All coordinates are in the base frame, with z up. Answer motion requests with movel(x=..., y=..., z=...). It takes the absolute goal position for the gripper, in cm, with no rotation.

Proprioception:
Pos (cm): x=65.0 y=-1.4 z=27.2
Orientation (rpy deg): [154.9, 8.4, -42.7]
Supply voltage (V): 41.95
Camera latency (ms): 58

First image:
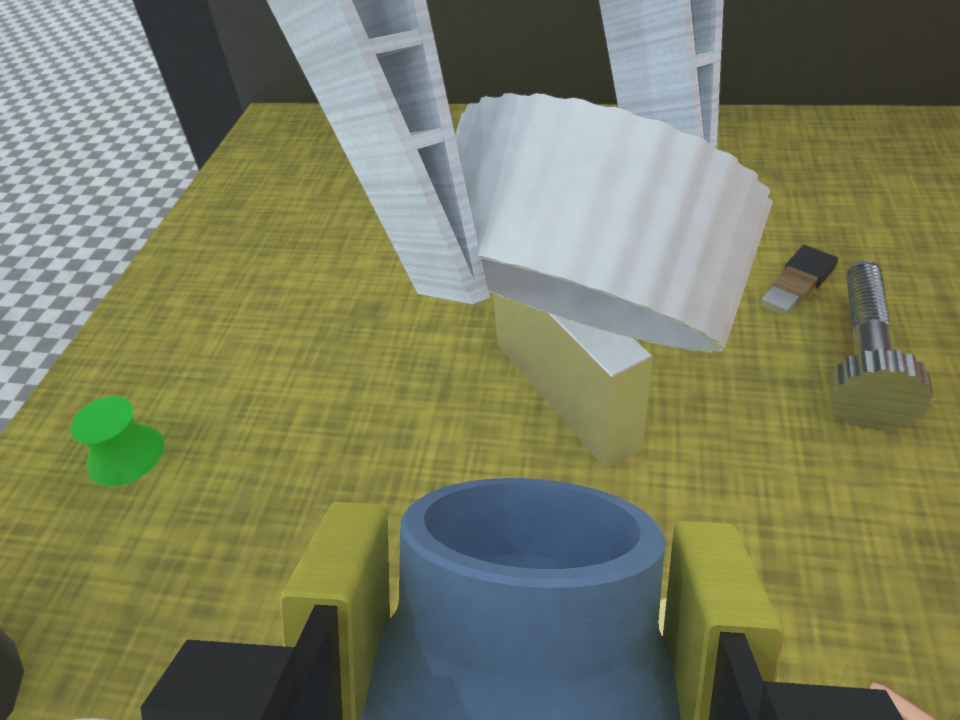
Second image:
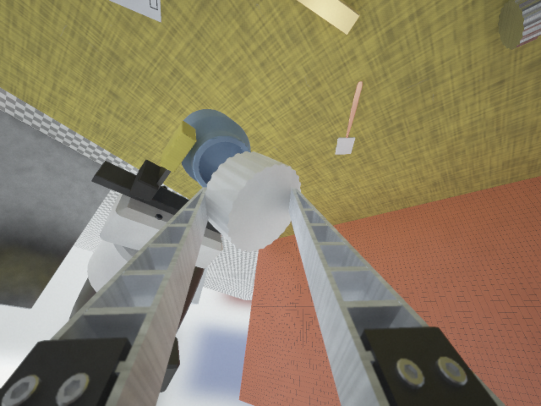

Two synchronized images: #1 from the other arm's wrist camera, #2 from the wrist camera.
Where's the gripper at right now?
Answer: x=65.0 y=-1.4 z=27.2
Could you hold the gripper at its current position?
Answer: movel(x=65.0, y=-1.4, z=27.2)
